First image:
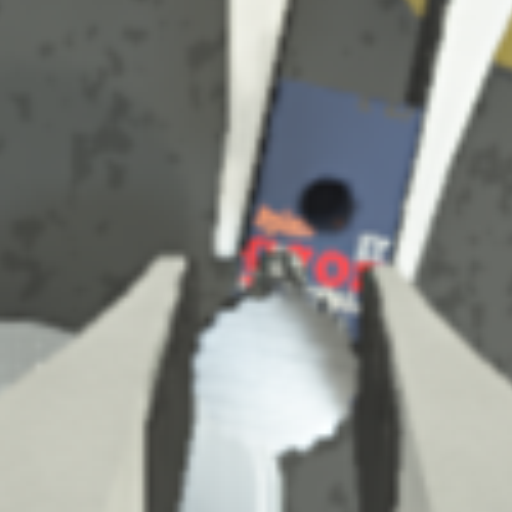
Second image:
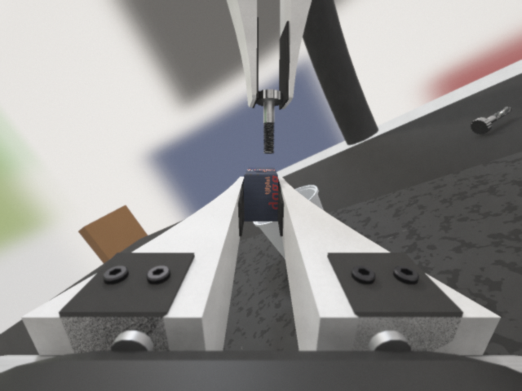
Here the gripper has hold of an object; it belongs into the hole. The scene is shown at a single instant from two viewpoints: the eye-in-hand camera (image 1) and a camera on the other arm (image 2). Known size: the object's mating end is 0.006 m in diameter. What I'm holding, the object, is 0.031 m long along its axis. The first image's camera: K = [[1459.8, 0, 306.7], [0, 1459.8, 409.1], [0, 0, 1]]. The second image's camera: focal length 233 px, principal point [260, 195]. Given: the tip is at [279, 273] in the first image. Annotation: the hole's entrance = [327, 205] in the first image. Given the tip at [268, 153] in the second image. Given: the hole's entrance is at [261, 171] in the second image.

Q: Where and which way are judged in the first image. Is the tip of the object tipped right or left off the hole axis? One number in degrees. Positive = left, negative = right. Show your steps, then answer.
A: Tip at [279, 273]
30 mm back along its center line: [276, 372]
If it were straight, that would be at [288, 318]
The difference has a component of 12.1 px left
At about 11.62 px/mm, that's 12.1 / 11.62 = 1.0 mm
Its rear end leans asin(1.0 / 30) = 2° that way, so its tip points right
Final answer: -2
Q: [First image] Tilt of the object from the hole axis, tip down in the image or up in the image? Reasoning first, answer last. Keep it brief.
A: Tip at [279, 273]
30 mm back along its center line: [276, 372]
If it were straight, that would be at [288, 318]
The difference has a component of 54.2 px down in the image
At about 11.45 px/mm, that's 54.2 / 11.45 = 4.7 mm
Its rear end leans asin(4.7 / 30) = 9° that way, so its tip points up in the image
Final answer: Up
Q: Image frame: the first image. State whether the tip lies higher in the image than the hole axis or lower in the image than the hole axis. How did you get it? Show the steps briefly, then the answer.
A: Tip at [279, 273], hole at [327, 205]
Gap along the axis ≈ 8.9 mm
Pushed straight in, it lands at [277, 263]
Its miss has a component of 57.5 px down in the image
Scale that way ≈ 9.01 px/mm
Offset = 57.5 / 9.01 = 6.4 mm
Final answer: Lower
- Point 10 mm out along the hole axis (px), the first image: [332, 213]
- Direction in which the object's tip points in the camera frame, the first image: [-0.01, -0.37, 0.93]
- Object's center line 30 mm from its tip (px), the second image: [269, 96]
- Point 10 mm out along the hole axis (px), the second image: [261, 151]
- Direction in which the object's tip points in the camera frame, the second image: [0.00, 1.00, 0.05]
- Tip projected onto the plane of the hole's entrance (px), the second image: [268, 169]
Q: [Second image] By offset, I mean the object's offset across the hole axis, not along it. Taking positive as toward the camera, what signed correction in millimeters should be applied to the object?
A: +7.5 mm
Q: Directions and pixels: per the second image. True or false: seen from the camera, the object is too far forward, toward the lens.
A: False
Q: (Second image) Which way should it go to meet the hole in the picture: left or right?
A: Left
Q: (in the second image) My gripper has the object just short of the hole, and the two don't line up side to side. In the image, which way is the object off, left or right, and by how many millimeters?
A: Right, 3.9 mm
